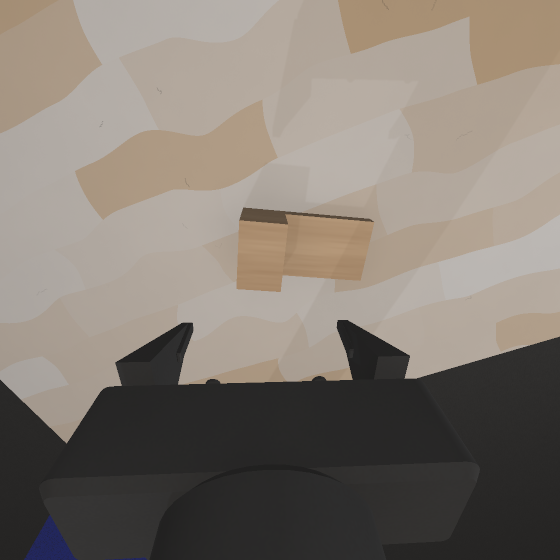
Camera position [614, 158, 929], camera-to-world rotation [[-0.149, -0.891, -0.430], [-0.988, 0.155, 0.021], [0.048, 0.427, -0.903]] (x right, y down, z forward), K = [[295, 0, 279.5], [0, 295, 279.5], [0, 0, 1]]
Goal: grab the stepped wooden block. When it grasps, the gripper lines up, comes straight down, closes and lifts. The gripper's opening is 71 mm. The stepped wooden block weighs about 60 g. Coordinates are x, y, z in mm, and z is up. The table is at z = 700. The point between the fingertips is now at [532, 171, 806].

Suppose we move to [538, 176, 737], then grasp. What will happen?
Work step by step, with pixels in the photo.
Open fingertips: [205, 262] and [307, 261]
Their height above the table: 37 mm
Way in: clear.
The fingers overlap it by 4 mm from their tips.
Width at the pads: 31 mm
Once gripped, the pads press on it about 5° from head-on.
Weight: about 60 g
Center of mass: [284, 248], 17 mm horizontally from the middle of where it's gripped
The pads can hold that.
Answer: It's held firmly, and lifts cleanly.
